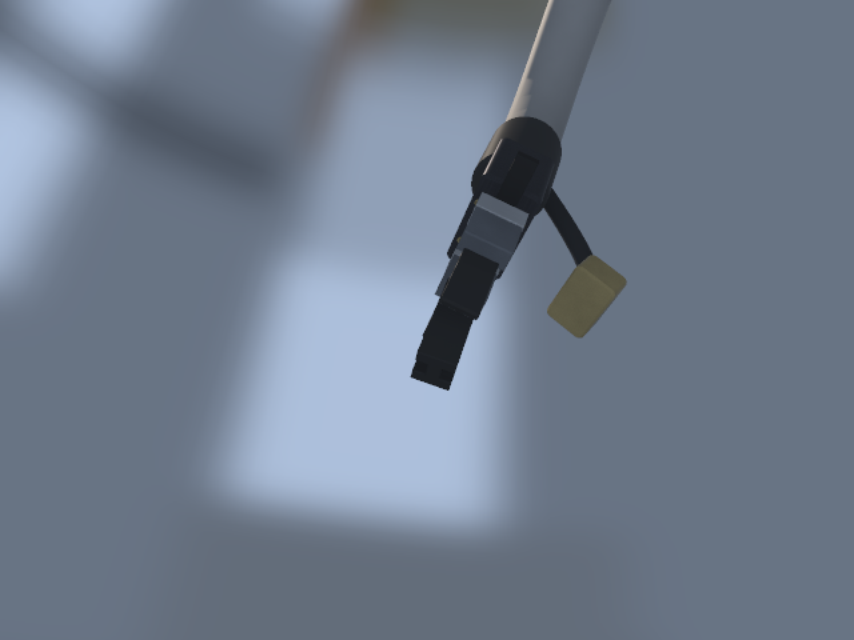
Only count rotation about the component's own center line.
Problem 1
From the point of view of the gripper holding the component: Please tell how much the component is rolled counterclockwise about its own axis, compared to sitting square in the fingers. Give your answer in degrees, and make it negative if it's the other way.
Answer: -7
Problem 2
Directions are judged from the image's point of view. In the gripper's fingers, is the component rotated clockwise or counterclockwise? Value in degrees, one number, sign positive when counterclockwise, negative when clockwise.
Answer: +7
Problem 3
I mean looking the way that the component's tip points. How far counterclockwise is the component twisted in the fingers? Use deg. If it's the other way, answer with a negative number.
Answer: -7
